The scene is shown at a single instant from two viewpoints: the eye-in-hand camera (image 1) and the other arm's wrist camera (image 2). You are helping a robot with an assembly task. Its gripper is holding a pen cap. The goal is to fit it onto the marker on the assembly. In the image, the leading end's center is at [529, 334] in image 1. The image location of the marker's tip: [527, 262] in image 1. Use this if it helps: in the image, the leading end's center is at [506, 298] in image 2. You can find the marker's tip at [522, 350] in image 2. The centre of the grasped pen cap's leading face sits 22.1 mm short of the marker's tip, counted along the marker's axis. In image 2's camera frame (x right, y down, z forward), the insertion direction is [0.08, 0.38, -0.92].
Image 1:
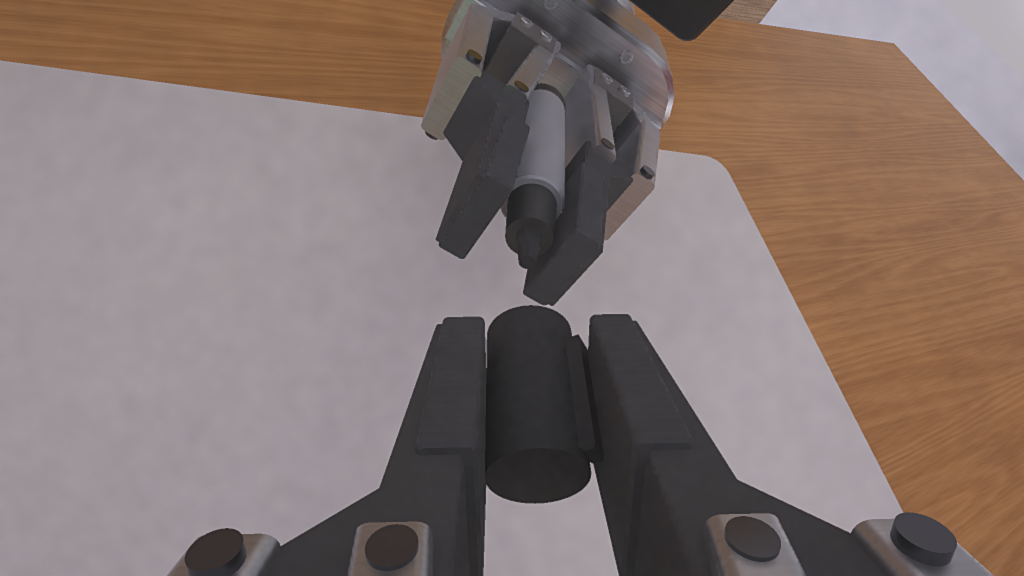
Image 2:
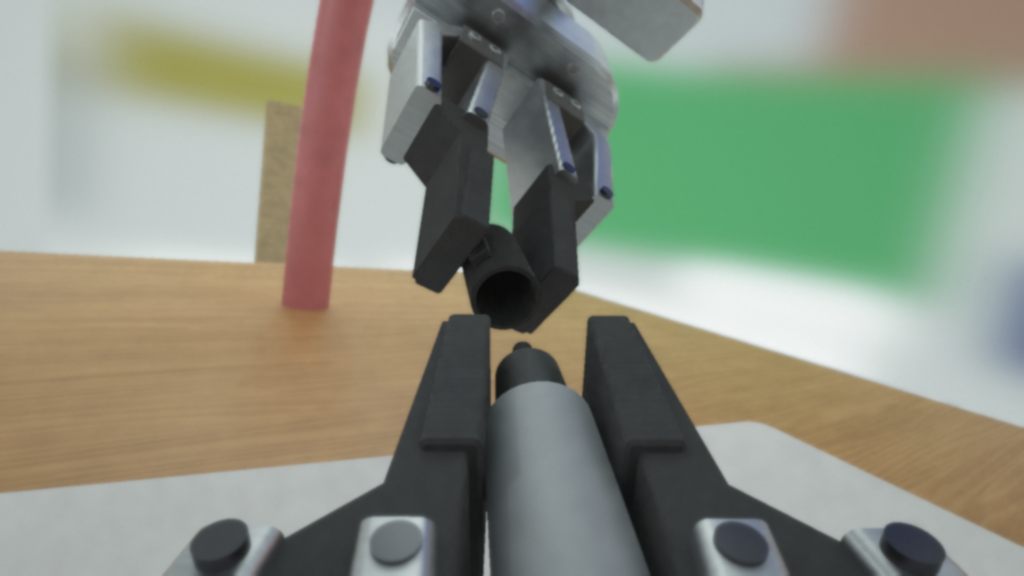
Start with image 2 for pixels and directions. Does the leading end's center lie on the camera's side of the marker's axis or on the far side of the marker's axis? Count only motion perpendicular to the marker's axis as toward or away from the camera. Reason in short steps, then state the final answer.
Image 2: leading end at [506, 298], marker at [522, 350]
Image 1: leading end at [529, 334], marker at [527, 262]
Let g be the gap along the axis, d the offset away from image 2's camera, and s the offset to the right in image 2
s ≈ -1.2 mm
In image 2 it looks 11.8 mm out along the axis: 0.49 g - 0.87 d - 0.01 s = 11.8
In image 1 it looks 13.7 mm out along the axis: 0.62 g + 0.62 d - 0.49 s = 13.7
Solving: g = 22.2 mm, d = -1.0 mm
Answer: camera's side
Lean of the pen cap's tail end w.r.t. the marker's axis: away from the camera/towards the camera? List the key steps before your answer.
Leading end at [506, 298]
20 mm back along its center line: [493, 265]
If it were straight, that would be at [500, 267]
The difference has a component of 3.7 px towards the camera
At about 3.67 px/mm, that's 3.7 / 3.67 = 1.0 mm
Its tail end leans asin(1.0 / 20) = 3° that way, so its leading end points away from the camera
Answer: towards
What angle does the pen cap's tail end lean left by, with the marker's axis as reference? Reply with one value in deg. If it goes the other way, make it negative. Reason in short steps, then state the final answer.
Leading end at [506, 298]
20 mm back along its center line: [493, 265]
If it were straight, that would be at [500, 267]
The difference has a component of 6.6 px left
At about 3.92 px/mm, that's 6.6 / 3.92 = 1.7 mm
Its tail end leans asin(1.7 / 20) = 5° that way, so its leading end points right
Answer: 5
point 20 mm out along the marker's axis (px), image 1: [521, 326]
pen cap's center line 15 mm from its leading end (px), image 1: [533, 398]
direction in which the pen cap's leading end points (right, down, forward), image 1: [-0.02, -0.67, 0.75]
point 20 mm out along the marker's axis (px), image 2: [513, 305]
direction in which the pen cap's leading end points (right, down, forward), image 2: [0.17, 0.41, -0.89]
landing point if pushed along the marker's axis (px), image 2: [514, 346]
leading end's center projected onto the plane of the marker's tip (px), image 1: [534, 262]
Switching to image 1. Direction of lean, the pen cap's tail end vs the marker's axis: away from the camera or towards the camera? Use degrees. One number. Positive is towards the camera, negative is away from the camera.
-1
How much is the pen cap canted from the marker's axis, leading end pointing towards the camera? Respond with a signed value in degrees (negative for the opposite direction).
1
